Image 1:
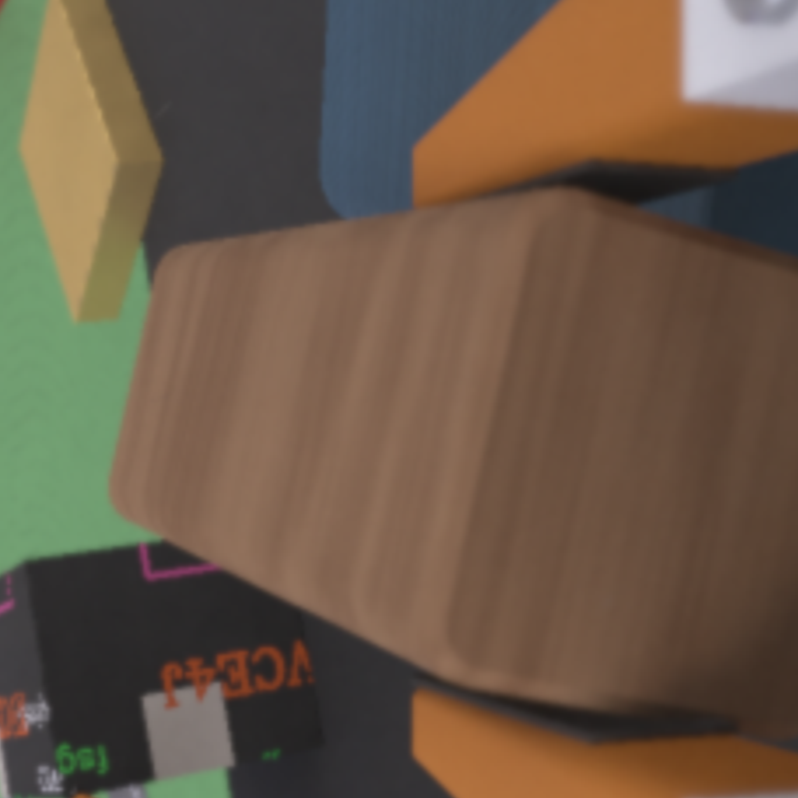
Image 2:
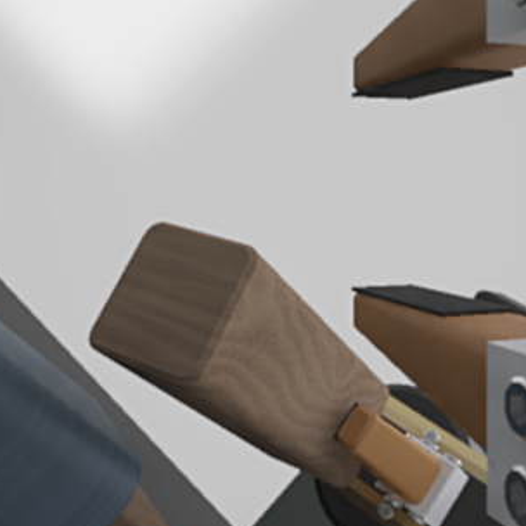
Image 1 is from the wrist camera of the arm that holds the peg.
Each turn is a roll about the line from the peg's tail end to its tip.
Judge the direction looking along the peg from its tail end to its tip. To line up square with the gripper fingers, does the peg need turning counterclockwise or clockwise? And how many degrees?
12 degrees counterclockwise

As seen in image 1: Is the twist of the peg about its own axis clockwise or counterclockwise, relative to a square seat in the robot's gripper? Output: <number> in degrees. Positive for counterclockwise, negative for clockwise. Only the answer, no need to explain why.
-12

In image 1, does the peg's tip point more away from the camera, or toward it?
Away
